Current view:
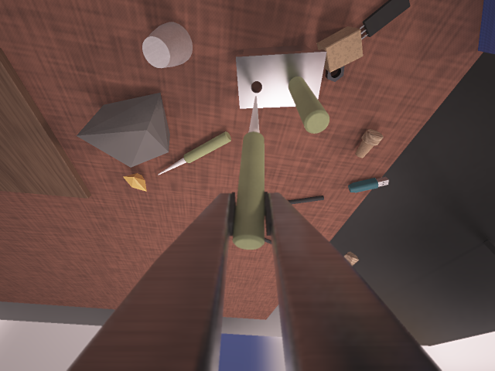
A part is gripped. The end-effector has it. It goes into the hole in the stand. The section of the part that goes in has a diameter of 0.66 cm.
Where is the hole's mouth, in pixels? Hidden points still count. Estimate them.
[256, 87]
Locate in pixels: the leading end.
[255, 96]
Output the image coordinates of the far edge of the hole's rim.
[256, 93]
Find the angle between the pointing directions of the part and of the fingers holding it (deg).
14.8°
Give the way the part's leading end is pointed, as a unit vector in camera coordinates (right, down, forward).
[0.05, -0.78, 0.63]
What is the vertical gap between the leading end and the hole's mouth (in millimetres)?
4.3 mm
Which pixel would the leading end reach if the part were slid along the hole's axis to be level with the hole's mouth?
[255, 94]
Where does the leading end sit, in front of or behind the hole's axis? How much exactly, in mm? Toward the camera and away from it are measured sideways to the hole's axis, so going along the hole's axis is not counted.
behind, 4.8 mm
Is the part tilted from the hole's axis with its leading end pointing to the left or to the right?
right
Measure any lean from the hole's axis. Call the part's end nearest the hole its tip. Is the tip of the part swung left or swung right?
It's swung right.
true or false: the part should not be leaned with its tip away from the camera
false
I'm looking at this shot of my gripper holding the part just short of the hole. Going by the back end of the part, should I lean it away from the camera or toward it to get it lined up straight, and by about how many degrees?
Toward the camera, 8.4°
